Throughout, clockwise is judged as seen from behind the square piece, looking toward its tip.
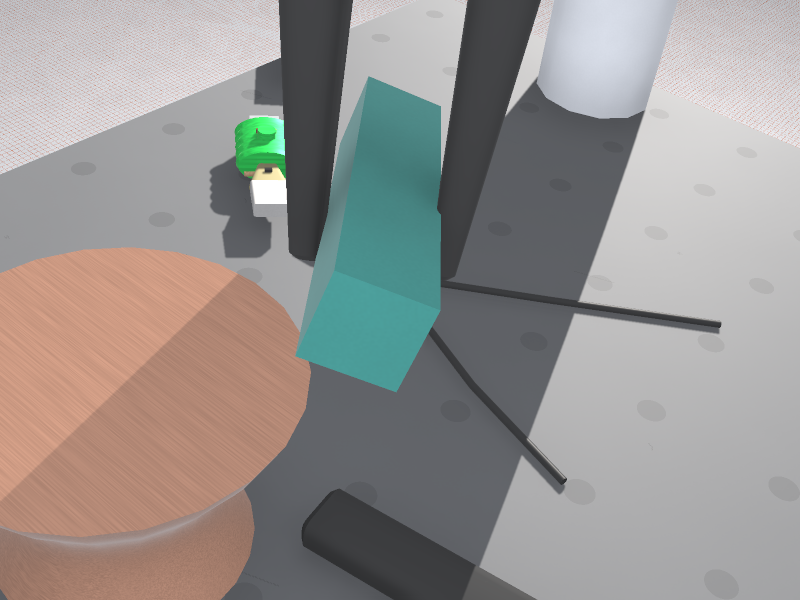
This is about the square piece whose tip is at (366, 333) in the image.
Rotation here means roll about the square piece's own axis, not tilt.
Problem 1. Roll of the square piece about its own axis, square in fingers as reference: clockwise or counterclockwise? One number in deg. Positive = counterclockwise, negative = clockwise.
16

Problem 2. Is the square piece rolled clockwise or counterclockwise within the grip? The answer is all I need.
counterclockwise
